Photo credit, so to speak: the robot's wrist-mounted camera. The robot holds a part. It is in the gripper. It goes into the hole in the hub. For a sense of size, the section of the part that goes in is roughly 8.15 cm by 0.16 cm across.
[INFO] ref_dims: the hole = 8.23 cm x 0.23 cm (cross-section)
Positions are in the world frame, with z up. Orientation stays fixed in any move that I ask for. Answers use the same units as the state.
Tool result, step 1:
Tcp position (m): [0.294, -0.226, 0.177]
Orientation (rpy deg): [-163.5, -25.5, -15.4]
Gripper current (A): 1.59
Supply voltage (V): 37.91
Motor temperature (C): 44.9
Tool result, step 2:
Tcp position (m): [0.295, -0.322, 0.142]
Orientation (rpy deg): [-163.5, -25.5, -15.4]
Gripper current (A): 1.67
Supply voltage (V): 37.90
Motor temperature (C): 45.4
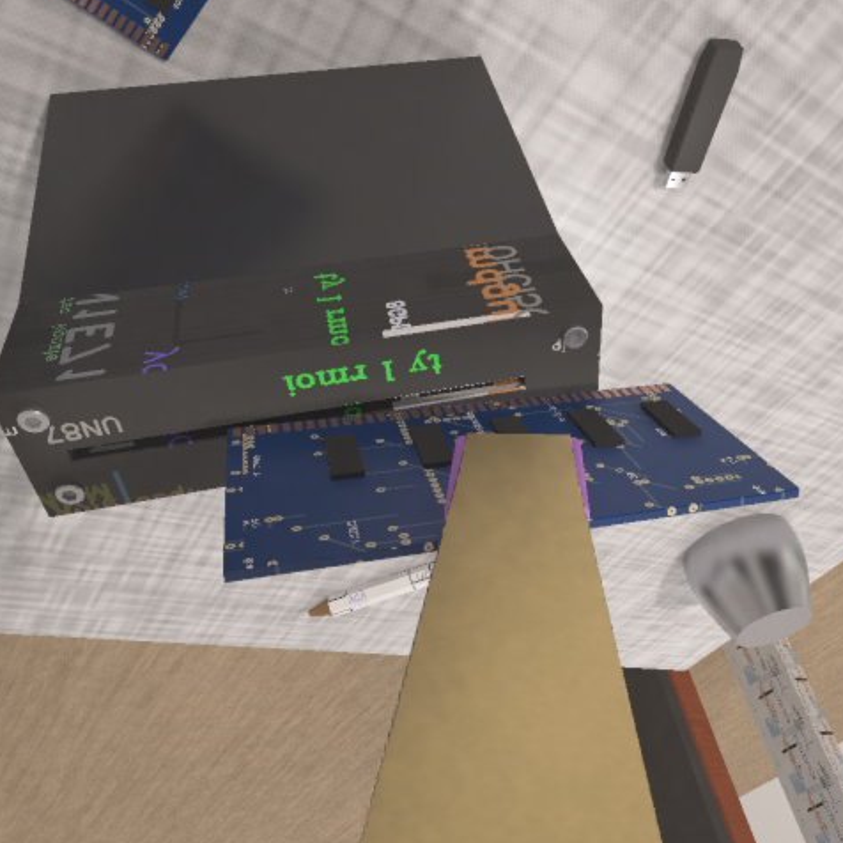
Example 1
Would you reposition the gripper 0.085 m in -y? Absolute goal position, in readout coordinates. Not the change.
[0.295, -0.407, 0.142]
